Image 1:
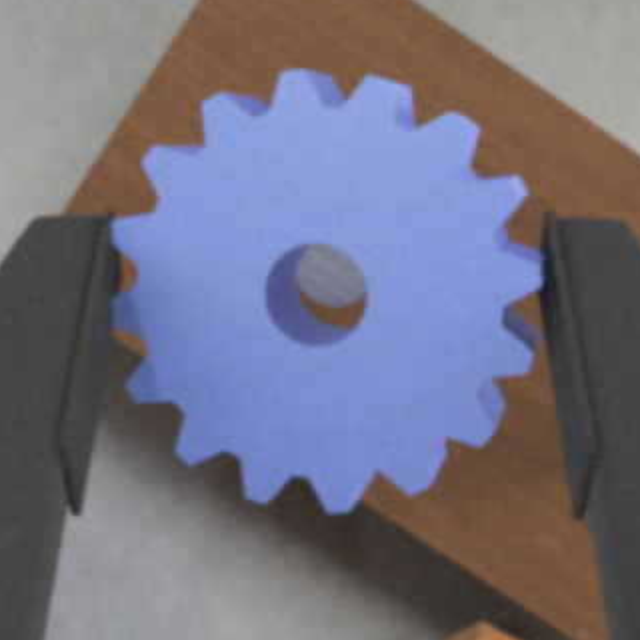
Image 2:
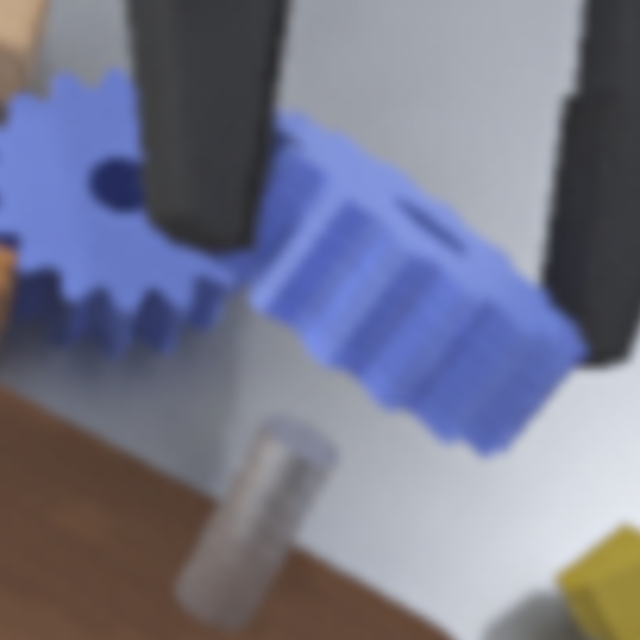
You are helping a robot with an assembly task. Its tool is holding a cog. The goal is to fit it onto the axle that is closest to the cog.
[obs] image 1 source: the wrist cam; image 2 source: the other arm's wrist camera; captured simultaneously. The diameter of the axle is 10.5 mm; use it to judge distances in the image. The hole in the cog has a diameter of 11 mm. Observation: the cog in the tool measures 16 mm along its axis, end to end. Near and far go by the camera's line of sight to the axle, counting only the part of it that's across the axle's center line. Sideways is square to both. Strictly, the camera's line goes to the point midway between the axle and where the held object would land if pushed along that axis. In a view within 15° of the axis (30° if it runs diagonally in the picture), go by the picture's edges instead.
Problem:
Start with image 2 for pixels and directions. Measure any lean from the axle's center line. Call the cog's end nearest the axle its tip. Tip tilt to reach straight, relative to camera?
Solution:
5.9° away from the camera.
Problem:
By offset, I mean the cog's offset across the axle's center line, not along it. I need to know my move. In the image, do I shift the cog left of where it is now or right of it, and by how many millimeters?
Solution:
Right of it, 0.9 mm
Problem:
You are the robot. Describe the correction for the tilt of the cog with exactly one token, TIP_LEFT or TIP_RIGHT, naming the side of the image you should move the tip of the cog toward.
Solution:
TIP_RIGHT
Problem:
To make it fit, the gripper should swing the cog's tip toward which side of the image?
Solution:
Right
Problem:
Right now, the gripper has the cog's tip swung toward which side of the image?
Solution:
Left
